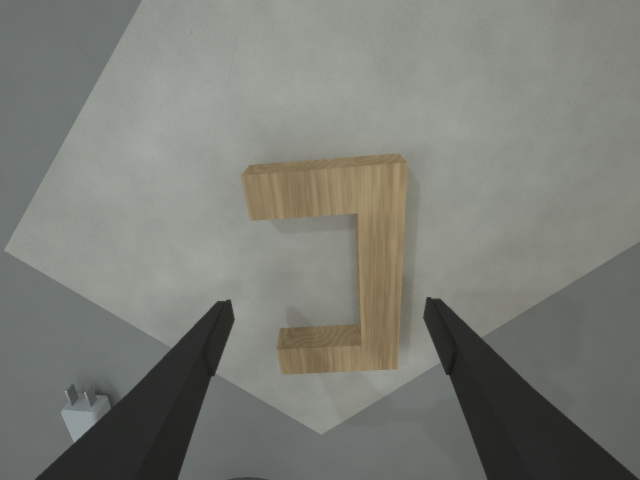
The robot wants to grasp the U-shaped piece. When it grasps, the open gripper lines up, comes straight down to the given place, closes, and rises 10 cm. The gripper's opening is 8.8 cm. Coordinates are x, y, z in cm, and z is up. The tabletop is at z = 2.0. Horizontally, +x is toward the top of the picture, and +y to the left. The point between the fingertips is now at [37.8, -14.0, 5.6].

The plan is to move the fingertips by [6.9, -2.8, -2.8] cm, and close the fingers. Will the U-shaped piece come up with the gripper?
No
